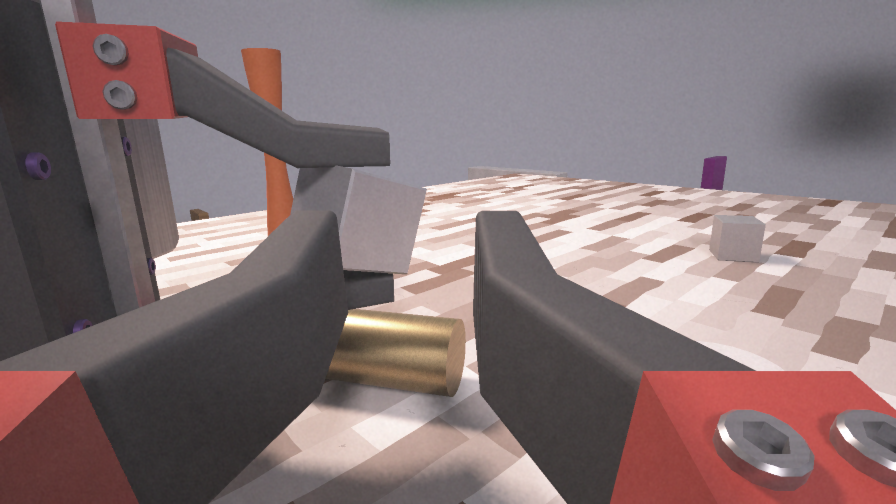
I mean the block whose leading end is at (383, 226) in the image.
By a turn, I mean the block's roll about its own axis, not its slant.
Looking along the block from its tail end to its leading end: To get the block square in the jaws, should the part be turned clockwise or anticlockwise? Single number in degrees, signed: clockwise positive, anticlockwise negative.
18
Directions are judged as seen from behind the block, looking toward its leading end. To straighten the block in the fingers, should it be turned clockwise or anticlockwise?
clockwise
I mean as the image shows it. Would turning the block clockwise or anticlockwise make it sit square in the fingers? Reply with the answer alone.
anticlockwise
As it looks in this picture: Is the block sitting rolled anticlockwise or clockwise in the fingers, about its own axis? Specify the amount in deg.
clockwise, 18°
